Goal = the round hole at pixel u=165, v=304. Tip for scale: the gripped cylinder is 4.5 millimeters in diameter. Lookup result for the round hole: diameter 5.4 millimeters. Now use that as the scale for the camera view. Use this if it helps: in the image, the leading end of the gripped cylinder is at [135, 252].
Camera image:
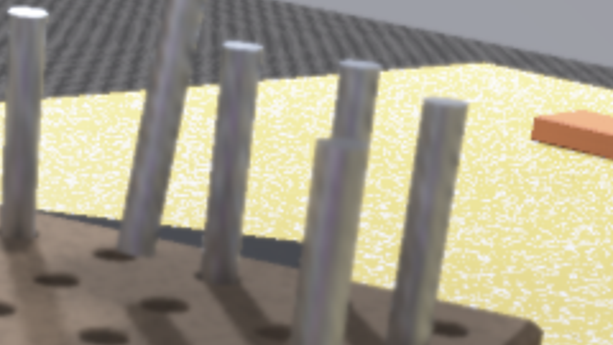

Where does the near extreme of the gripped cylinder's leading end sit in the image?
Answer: [135, 255]
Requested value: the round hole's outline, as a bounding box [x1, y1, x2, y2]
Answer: [141, 297, 189, 312]
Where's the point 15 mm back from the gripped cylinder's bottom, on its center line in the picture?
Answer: [161, 119]
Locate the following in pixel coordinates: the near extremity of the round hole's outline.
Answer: [164, 312]
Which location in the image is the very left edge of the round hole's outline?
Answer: [141, 302]
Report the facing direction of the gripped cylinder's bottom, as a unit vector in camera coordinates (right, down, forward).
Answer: [-0.19, 0.92, 0.33]
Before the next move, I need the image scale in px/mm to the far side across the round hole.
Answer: 2.7
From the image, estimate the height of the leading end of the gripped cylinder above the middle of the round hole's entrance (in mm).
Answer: 4.4 mm
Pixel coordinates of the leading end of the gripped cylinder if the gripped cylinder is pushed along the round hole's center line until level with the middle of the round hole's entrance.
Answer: [132, 289]
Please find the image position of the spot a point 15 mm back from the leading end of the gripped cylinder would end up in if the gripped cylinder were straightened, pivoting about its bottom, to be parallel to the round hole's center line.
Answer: [146, 119]
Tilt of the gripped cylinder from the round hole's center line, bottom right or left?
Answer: left
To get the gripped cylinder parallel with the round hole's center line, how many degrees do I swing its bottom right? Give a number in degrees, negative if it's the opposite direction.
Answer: 6
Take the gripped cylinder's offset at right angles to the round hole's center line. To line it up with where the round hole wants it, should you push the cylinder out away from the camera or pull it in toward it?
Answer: Pull in
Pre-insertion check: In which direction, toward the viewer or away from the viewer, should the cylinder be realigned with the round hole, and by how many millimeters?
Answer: Toward the viewer, 4.9 mm
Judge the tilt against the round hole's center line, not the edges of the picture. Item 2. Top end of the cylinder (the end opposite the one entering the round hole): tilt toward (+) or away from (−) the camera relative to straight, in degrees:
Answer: -5°
